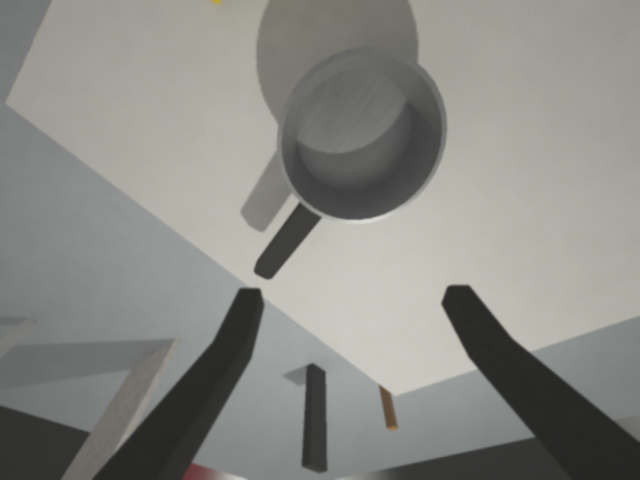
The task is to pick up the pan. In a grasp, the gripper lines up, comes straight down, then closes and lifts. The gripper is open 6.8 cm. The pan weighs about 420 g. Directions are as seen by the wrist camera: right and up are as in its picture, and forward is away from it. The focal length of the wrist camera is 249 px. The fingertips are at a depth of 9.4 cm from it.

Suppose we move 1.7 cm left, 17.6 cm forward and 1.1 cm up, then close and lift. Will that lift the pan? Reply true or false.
false

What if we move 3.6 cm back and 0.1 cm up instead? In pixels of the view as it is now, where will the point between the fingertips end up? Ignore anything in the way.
(372, 326)

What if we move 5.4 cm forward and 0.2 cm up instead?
(340, 272)

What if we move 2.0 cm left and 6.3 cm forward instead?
(307, 273)

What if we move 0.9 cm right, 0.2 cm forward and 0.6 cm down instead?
(376, 311)

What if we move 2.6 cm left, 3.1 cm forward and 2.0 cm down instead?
(292, 322)

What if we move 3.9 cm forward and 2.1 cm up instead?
(343, 240)

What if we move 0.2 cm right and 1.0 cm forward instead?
(353, 291)

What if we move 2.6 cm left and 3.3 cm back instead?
(264, 327)
